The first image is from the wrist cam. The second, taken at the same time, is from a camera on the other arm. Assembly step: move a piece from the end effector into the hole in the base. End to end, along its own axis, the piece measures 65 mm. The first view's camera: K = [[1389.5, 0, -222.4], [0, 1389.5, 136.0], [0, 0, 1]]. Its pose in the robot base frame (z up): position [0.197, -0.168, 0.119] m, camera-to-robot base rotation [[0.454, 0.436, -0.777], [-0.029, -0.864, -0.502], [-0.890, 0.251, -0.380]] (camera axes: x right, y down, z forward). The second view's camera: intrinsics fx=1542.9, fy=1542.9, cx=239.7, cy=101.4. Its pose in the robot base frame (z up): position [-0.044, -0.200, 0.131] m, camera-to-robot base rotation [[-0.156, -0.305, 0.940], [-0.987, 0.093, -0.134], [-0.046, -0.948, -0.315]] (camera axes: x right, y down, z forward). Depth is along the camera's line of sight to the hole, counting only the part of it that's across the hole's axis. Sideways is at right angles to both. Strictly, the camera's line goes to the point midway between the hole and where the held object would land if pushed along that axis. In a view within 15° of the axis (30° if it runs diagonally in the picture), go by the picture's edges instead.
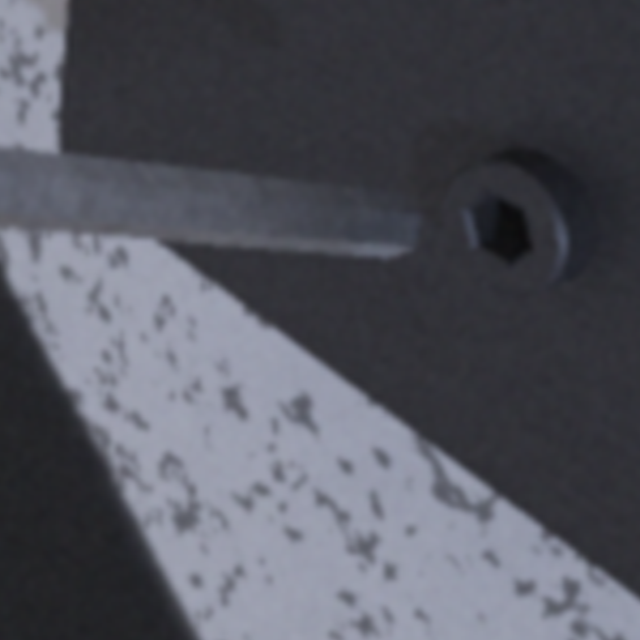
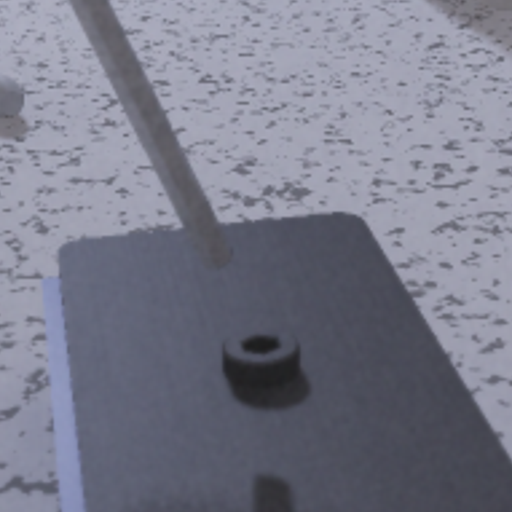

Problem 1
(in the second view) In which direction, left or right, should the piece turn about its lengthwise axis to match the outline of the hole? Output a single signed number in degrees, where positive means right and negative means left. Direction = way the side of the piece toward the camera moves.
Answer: 13.1
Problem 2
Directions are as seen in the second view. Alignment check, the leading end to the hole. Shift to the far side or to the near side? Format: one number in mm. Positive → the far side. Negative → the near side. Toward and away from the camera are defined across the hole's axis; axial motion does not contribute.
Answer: 0
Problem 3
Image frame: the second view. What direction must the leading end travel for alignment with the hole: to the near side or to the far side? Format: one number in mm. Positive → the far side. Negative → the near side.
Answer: 0
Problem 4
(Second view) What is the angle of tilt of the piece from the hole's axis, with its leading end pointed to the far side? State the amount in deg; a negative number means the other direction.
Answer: 4.8
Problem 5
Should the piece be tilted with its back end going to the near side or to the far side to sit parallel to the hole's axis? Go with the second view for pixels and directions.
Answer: far side
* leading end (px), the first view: (395, 225)
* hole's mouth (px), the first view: (497, 229)
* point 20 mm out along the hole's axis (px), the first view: (298, 308)
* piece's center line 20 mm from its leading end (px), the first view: (194, 206)
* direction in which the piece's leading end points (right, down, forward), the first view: [0.85, 0.09, 0.51]
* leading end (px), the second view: (219, 261)
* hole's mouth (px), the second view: (260, 344)
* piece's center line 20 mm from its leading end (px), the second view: (157, 137)
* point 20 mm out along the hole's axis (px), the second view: (254, 208)
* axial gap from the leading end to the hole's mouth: 13 mm
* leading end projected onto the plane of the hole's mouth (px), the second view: (224, 346)
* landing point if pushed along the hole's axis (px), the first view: (520, 177)
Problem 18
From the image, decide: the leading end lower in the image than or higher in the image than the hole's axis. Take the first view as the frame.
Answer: higher
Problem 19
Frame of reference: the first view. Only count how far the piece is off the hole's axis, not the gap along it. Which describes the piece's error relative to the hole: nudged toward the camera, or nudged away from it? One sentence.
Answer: It's nudged toward the camera.
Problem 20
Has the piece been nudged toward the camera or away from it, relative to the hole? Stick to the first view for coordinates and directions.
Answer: Toward it
